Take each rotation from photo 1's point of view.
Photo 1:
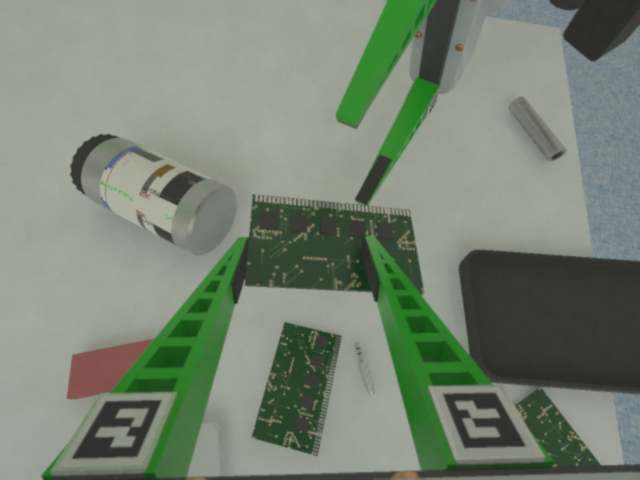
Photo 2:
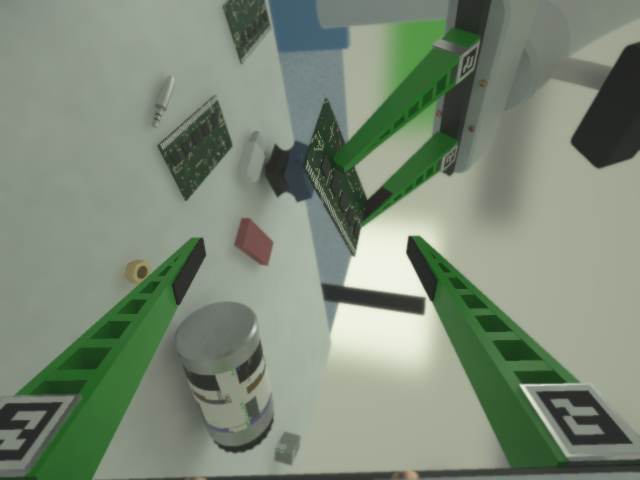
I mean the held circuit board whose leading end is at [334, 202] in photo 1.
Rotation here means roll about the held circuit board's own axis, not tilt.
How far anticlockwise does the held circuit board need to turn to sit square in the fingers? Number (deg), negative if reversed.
+10
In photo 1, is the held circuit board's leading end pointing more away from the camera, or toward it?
away
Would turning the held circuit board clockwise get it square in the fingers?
no
